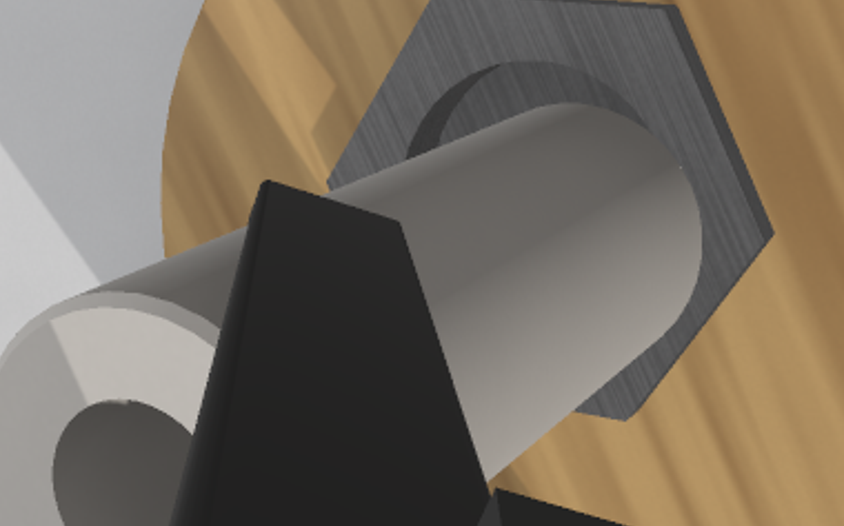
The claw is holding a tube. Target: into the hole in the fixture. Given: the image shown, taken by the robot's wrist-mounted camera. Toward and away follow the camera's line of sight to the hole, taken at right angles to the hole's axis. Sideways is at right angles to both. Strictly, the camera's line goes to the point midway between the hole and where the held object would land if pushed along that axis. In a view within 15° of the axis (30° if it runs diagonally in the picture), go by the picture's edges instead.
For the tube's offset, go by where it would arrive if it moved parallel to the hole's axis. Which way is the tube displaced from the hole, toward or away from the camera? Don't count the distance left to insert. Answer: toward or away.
toward
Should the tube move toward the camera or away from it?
away
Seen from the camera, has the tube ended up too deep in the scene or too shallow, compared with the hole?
Too shallow
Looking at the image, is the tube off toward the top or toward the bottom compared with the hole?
It's off toward the bottom of the image.
